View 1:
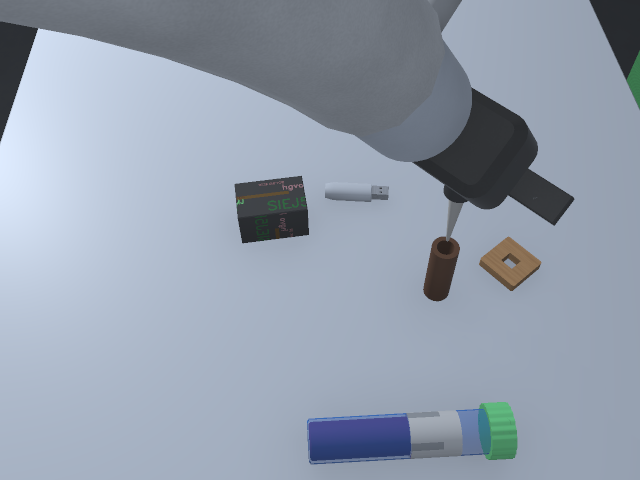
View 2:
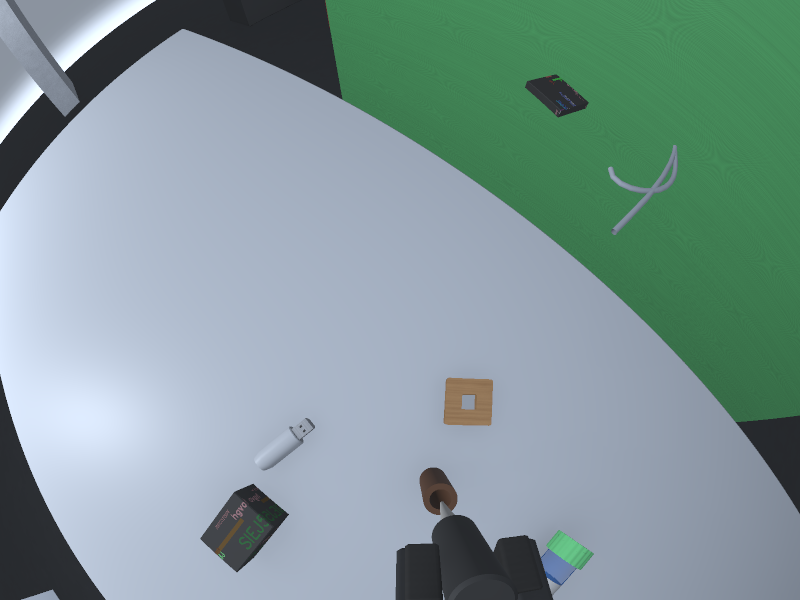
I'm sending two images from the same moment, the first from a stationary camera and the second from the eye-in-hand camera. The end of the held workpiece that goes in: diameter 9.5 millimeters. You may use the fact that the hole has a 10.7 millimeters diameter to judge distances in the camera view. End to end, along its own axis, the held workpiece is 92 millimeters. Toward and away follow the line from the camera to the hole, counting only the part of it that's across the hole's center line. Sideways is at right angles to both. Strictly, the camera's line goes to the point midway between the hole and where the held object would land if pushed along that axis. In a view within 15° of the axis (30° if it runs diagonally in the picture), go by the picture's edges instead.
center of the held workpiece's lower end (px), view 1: (447, 240)
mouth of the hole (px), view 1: (445, 247)
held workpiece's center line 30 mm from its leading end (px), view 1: (454, 208)
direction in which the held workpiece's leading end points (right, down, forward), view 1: [0.02, 0.59, 0.81]
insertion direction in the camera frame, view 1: [0.02, 0.59, 0.81]
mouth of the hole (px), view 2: (440, 499)
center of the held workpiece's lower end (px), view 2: (442, 503)
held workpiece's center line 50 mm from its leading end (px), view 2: (457, 541)
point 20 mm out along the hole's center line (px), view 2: (445, 510)
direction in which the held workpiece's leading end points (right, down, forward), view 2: [0.00, 0.31, 0.95]
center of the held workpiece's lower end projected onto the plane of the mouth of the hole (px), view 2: (440, 499)
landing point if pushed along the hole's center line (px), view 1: (445, 247)
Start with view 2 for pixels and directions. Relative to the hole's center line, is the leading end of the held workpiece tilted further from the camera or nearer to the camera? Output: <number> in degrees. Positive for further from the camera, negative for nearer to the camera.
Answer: 0
